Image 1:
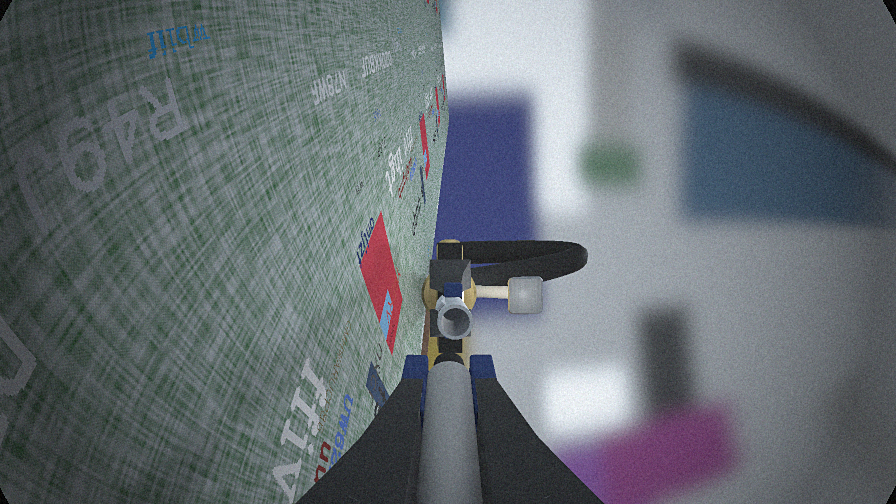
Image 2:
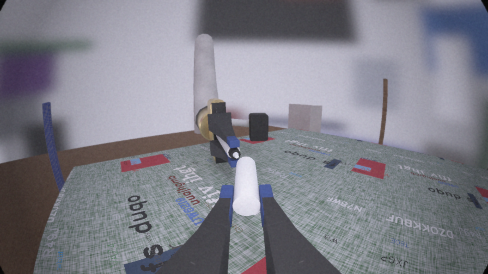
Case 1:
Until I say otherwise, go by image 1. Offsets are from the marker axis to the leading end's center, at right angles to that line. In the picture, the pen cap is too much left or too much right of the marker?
Too much right
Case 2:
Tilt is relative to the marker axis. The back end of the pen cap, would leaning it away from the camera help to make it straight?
No
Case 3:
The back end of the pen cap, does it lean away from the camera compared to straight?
Yes
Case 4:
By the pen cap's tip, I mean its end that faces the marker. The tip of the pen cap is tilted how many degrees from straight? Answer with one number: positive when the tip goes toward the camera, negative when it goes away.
+18°
